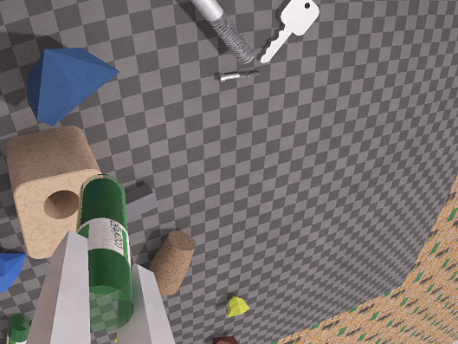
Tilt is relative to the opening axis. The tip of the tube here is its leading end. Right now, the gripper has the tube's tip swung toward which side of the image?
Right

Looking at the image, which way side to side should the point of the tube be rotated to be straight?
Left

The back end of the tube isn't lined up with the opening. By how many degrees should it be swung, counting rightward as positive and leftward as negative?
+12°

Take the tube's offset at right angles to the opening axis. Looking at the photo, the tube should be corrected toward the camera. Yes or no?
No

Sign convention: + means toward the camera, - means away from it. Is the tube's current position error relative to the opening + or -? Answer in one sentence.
The error is +.

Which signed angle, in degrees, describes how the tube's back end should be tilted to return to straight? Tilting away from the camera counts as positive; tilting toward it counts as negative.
+14°

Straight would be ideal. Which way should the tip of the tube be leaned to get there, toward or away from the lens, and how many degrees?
Toward the lens, 14°

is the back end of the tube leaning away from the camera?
no

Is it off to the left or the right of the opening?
right

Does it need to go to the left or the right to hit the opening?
left

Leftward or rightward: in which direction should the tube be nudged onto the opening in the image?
Leftward
